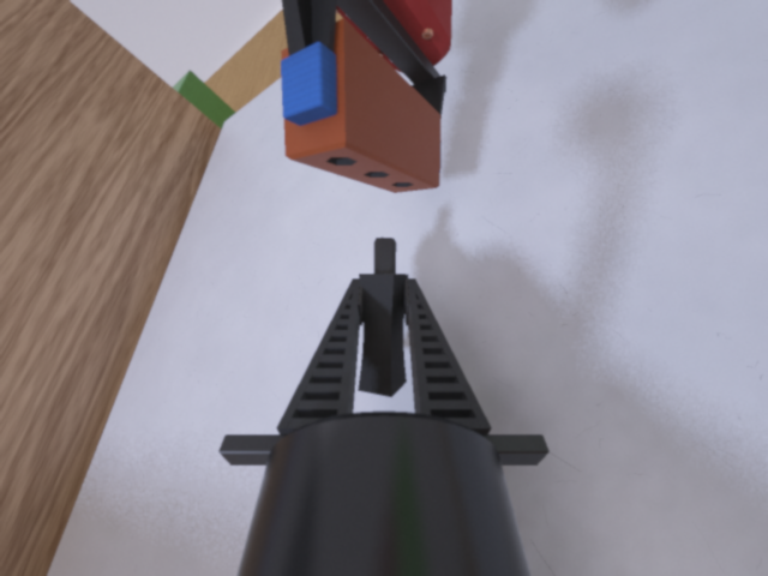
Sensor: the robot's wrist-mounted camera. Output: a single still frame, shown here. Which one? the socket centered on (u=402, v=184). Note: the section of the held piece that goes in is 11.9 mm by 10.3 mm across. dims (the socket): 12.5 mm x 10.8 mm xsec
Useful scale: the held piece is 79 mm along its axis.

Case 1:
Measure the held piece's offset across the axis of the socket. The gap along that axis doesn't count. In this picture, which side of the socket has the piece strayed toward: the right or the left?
It has strayed toward the left.
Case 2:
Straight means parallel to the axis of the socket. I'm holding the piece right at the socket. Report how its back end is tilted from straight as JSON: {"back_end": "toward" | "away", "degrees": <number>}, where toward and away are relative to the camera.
{"back_end": "toward", "degrees": 3}
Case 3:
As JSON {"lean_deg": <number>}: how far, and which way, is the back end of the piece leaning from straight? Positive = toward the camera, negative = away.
{"lean_deg": 3}
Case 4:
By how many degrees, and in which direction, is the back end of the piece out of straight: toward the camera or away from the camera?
3°, toward the camera
